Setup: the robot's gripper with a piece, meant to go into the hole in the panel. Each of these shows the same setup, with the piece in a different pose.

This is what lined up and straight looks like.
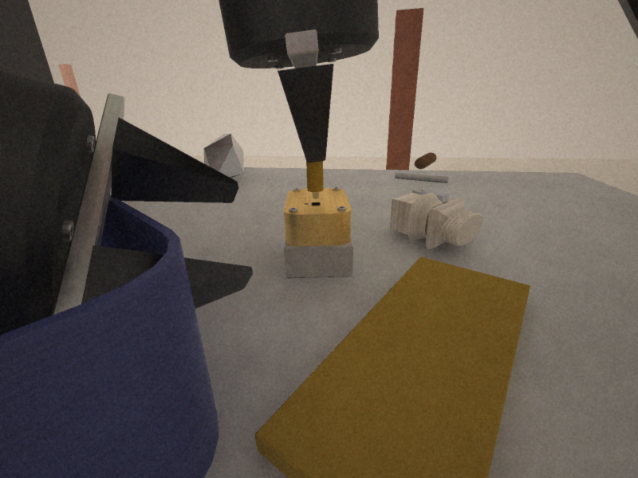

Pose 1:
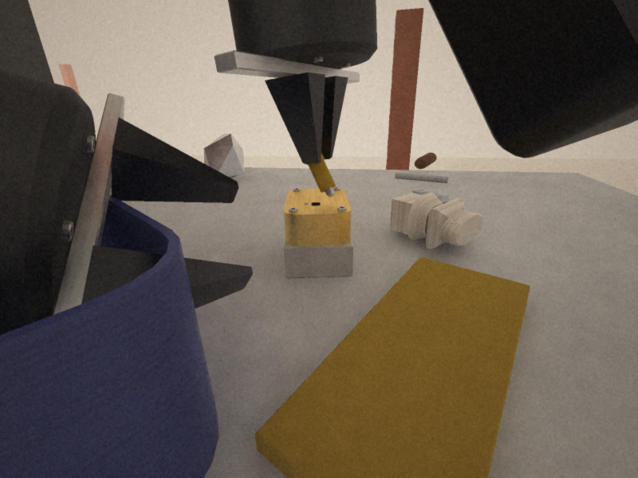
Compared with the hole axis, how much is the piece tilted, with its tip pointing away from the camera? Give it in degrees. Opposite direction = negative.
-25
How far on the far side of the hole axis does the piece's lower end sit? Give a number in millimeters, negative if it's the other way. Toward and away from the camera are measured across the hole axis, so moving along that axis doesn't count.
-1
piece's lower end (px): [331, 196]
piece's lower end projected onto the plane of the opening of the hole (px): [331, 203]

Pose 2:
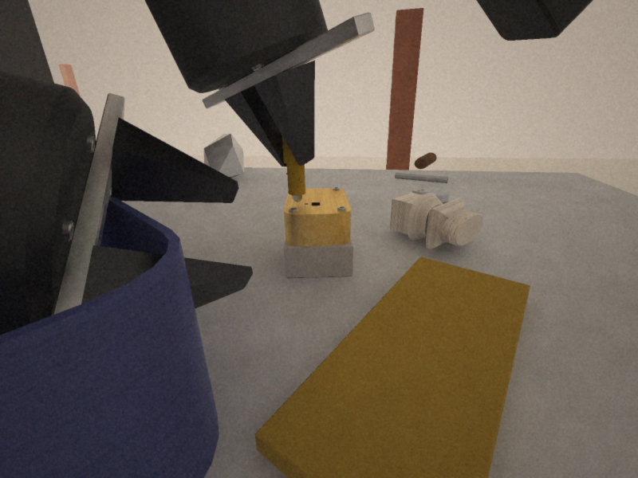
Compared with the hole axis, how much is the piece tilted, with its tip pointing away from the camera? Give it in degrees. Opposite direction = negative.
0
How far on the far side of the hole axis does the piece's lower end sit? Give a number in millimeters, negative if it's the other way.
1
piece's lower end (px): [297, 201]
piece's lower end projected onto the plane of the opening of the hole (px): [297, 204]

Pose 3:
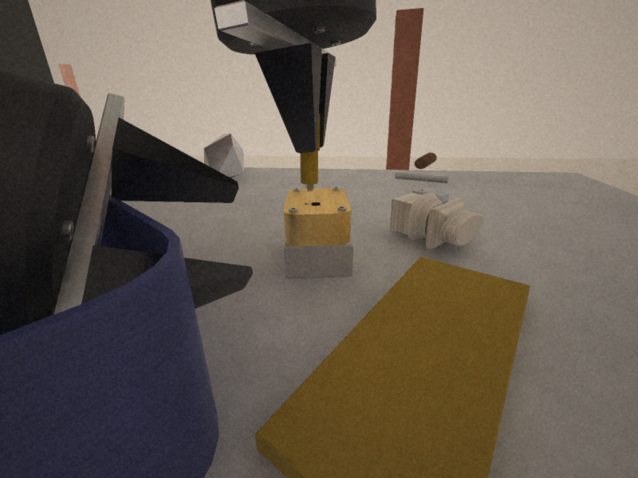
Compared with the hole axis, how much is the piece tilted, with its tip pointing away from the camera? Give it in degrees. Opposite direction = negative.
0
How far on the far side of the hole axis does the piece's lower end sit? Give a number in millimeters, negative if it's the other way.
-8
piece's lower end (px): [309, 190]
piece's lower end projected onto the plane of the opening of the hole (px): [310, 208]

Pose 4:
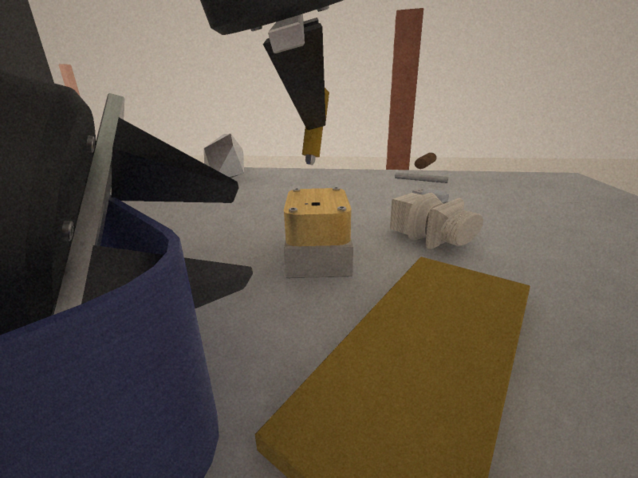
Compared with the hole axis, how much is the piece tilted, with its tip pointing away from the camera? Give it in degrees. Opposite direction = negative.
-18
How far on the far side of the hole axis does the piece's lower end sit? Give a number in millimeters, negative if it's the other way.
-4
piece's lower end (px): [309, 164]
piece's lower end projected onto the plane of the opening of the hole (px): [311, 206]

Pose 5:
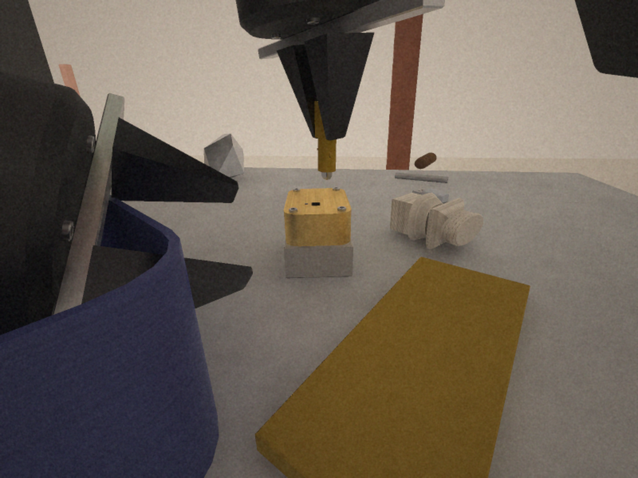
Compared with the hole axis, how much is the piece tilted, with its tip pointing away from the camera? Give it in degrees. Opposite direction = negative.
1
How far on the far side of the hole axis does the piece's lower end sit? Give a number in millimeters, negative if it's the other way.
-3
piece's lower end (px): [326, 179]
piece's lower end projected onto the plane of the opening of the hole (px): [326, 205]

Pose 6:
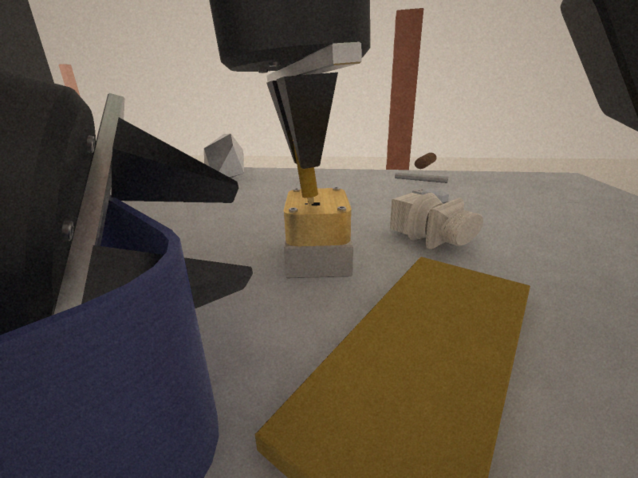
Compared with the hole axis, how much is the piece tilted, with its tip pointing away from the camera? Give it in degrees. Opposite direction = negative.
0
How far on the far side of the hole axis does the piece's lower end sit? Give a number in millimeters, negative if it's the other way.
-1
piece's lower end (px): [311, 203]
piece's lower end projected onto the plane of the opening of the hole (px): [311, 204]

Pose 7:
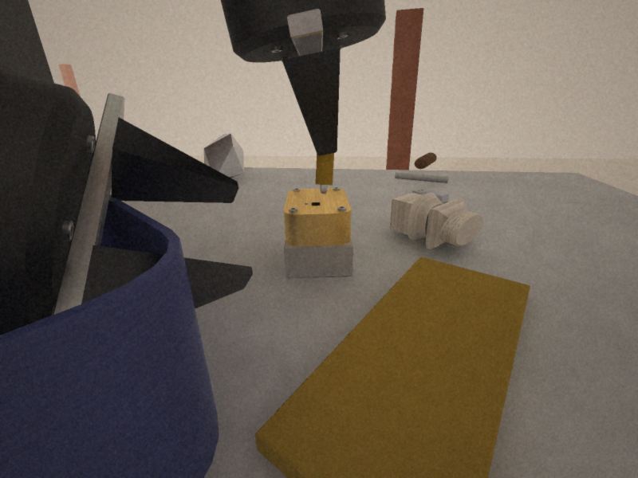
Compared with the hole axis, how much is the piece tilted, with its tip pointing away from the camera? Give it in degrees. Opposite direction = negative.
-14
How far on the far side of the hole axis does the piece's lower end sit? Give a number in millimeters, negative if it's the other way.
-11
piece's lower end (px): [323, 193]
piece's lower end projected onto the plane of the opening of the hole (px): [323, 209]
